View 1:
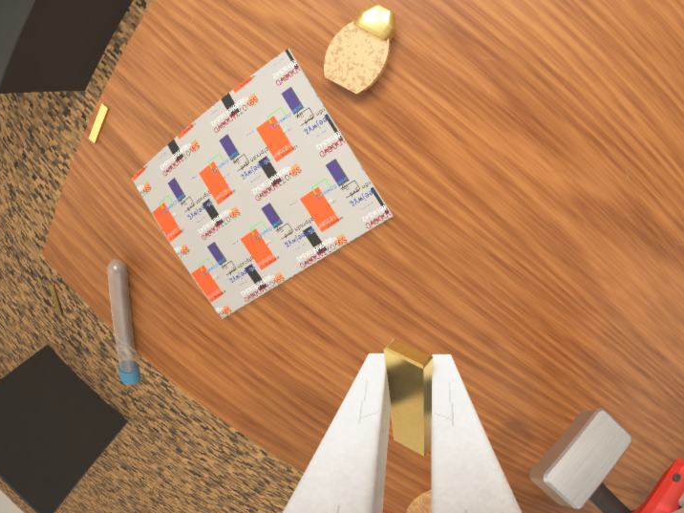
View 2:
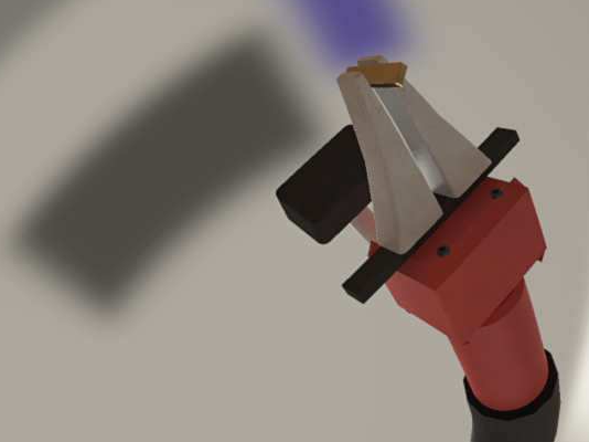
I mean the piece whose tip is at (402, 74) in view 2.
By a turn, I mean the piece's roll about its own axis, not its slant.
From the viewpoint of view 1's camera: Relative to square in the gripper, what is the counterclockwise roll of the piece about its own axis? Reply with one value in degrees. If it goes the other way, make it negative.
-31
